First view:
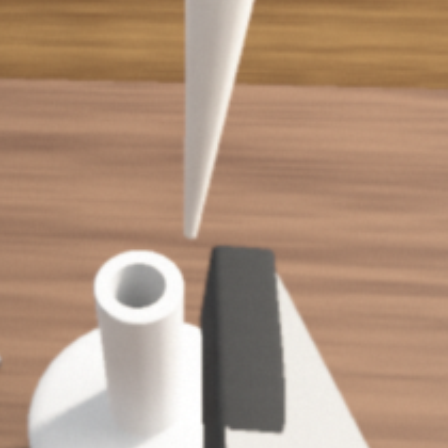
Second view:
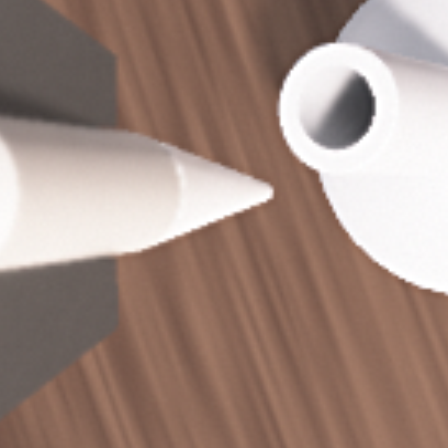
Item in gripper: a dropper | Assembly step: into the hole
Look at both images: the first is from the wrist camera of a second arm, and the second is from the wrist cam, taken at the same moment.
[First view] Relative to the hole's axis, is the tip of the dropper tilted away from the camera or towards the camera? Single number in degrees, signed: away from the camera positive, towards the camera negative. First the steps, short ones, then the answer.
If it were straight, the dropper would be seen about 39° from end-on
It's seen about 50° from end-on
Its rear end leans 50 - 39 = 11° away from the camera, so its tip points towards the camera
Final answer: -11
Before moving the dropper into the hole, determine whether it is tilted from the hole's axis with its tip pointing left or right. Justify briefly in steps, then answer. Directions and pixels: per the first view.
Tip at (190, 234)
30 mm back along its center line: (207, 91)
If it were straight, that would be at (191, 114)
The difference has a component of 18.0 px right
At about 6.35 px/mm, that's 18.0 / 6.35 = 2.8 mm
Its rear end leans asin(2.8 / 30) = 5° that way, so its tip points left
Final answer: left
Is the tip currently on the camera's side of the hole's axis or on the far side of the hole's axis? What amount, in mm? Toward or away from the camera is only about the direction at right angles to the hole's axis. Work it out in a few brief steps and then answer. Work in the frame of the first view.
The first view: tip at (190, 234), hole at (138, 285)
The second view: tip at (264, 191), hole at (336, 107)
Let g be the gap along the axis, d the offset away from the first view's camera, and s the offset to the right in the first view
s ≈ 10.2 mm
In the first view it looks 8.5 mm out along the axis: 0.58 g + 0.81 d - 0.04 s = 8.5
In the second view it looks 7.5 mm out along the axis: 0.41 g - 0.75 d - 0.52 s = 7.5
Solving: g = 22.2 mm, d = -4.9 mm
Final answer: 4.9 mm to the camera's side
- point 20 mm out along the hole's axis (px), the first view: (134, 222)
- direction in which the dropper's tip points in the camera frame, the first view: [-0.05, 0.75, 0.66]
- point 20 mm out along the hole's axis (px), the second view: (271, 99)
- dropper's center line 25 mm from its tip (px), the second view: (206, 191)
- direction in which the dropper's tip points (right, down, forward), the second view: [0.10, -0.02, 0.99]
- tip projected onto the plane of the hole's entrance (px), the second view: (337, 190)
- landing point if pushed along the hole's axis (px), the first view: (189, 304)
